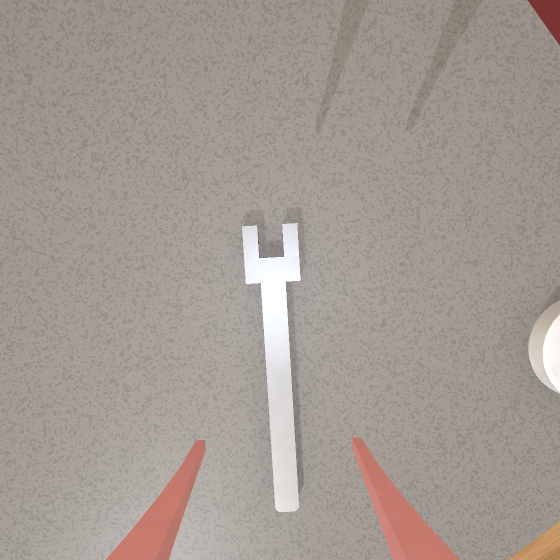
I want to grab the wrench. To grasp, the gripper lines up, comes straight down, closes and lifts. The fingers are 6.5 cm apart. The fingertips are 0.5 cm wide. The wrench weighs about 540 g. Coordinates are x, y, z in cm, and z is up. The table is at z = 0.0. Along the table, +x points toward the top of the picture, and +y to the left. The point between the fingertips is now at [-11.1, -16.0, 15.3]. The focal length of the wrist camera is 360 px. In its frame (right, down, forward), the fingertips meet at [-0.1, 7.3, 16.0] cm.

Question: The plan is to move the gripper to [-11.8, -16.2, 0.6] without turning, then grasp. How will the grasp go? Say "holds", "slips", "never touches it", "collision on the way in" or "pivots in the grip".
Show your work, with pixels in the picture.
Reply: Open fingertips: [242, 361] and [318, 360]
Their height above the table: 0.6 cm
Way in: clear.
The fingers overlap it by 0.6 cm from their tips.
Width at the pads: 2.0 cm
Once gripped, the pads press on it head-on.
Weight: about 540 g
Center of mass: [277, 357], 0.4 cm horizontally from the middle of where it's gripped
The pads can hold that.
Answer: holds

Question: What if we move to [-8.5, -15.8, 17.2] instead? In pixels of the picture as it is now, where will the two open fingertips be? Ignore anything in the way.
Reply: [192, 403] and [359, 400]

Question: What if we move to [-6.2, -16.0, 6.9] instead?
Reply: [229, 307] and [326, 306]
